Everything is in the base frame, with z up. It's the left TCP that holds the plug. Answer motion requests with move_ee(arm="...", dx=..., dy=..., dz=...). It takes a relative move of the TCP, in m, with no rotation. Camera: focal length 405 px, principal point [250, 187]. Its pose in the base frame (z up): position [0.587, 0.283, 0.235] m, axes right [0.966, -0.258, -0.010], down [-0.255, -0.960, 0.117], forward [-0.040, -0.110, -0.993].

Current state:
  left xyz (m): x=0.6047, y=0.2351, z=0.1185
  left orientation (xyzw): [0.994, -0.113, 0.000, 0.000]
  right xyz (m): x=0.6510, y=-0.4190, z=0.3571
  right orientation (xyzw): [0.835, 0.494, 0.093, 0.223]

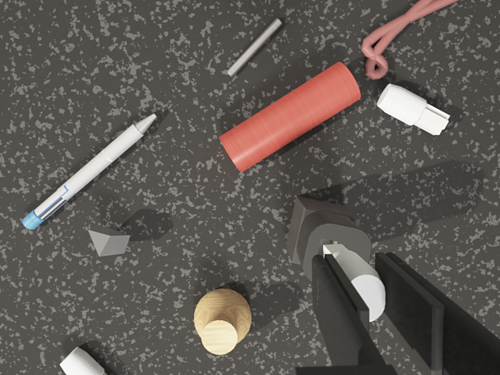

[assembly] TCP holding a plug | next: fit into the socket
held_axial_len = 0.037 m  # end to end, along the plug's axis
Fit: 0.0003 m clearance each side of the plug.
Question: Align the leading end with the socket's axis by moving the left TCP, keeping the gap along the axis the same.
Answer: move_ee(arm="left", dx=0.0011, dy=-0.0059, dz=0.0000)
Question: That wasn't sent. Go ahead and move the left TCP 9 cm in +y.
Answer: move_ee(arm="left", dx=0.0000, dy=0.0900, dz=0.0000)
